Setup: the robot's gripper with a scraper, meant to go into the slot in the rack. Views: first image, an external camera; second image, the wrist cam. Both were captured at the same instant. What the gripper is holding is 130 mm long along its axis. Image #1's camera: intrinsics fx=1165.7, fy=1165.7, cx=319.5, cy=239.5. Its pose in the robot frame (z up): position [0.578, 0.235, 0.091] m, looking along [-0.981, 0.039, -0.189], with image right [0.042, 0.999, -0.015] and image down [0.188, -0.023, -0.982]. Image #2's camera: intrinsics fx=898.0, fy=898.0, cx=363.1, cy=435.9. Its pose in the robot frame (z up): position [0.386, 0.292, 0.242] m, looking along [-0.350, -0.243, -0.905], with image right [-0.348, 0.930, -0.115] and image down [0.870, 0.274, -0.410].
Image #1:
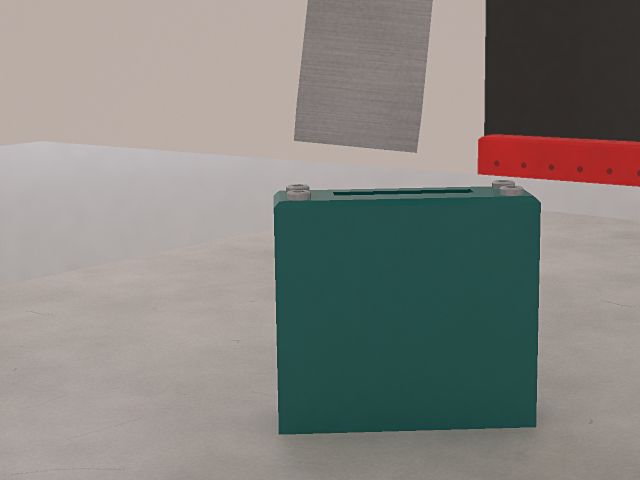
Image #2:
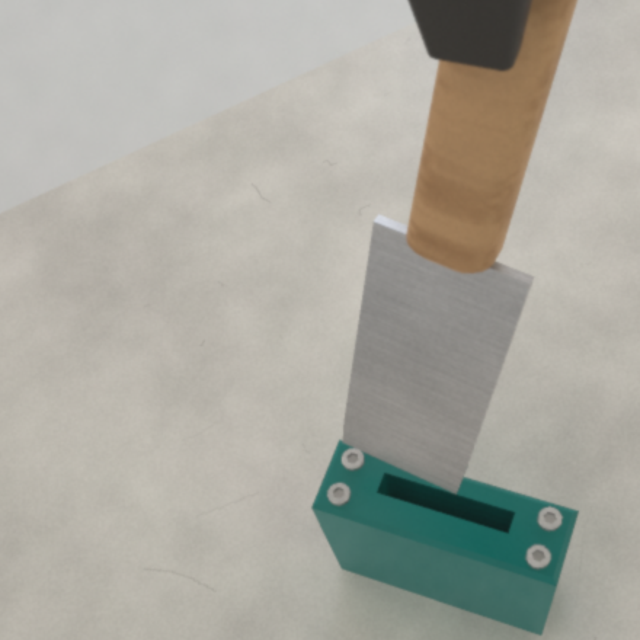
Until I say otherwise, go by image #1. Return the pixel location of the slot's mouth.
(403, 192)
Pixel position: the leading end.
(355, 146)
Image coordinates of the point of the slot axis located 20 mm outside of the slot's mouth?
(403, 101)
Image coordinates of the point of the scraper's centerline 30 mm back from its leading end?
(368, 14)
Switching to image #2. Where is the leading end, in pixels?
(399, 466)
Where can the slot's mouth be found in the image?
(444, 502)
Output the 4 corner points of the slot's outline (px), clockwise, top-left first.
(384, 472), (515, 512), (508, 533), (376, 492)
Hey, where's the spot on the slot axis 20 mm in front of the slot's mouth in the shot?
(441, 468)
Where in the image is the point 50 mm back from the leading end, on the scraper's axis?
(440, 301)
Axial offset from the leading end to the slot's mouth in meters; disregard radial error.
0.0103 m
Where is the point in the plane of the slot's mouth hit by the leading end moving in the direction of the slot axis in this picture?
(403, 483)
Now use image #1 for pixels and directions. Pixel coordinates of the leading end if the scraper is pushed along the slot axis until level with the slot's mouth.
(355, 192)
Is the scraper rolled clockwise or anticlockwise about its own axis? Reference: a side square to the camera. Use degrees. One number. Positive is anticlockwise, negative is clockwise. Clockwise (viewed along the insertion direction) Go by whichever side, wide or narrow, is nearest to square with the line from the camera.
-1
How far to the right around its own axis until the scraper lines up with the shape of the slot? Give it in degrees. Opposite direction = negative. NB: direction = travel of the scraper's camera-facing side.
5
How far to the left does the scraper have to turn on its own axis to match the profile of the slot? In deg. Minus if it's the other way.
-5
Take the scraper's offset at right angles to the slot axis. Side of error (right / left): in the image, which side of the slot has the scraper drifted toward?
Left
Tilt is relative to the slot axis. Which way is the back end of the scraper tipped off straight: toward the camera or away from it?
The back end is tipped away from the camera.
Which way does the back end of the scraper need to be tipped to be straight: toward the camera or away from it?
The back end needs to be tipped toward the camera.
